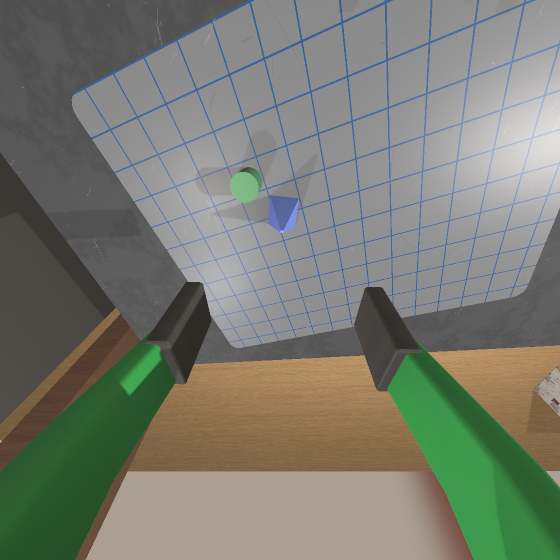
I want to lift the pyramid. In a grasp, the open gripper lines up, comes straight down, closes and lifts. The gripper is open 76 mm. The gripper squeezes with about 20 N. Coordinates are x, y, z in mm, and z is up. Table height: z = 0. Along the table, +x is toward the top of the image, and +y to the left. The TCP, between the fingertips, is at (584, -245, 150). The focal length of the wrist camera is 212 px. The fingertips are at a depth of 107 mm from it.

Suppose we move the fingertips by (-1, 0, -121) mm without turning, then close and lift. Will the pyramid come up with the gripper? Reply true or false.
true
